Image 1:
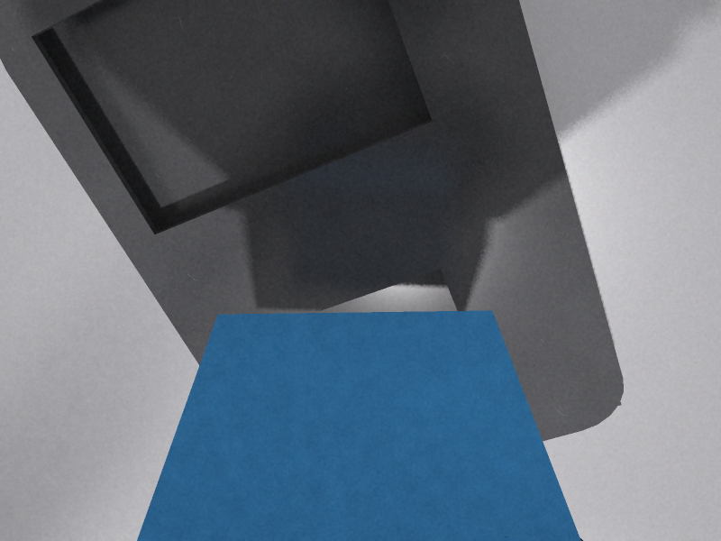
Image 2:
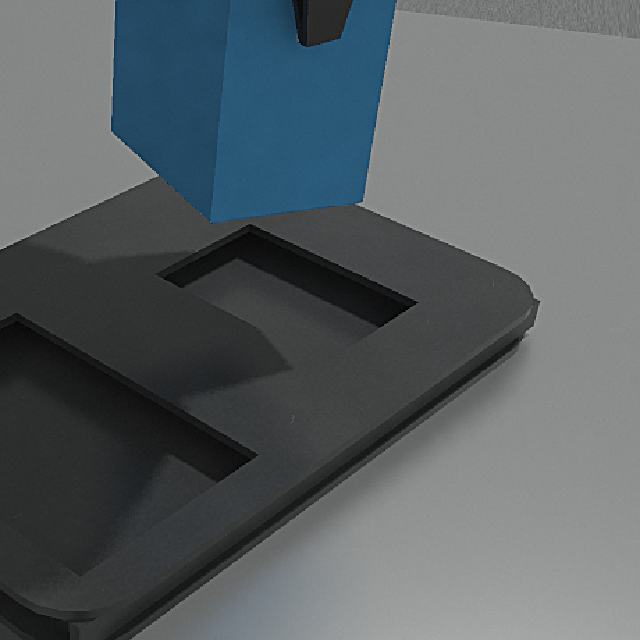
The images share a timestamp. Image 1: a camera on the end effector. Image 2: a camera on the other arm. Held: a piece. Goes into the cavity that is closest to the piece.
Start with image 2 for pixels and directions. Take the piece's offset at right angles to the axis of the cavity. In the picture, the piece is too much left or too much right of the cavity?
Too much left
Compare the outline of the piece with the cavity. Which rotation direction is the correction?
Counterclockwise
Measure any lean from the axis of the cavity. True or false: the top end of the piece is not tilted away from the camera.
False
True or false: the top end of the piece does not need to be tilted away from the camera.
True
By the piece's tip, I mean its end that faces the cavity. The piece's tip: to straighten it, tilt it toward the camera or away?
Away, by 5.0°.
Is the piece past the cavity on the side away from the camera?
No
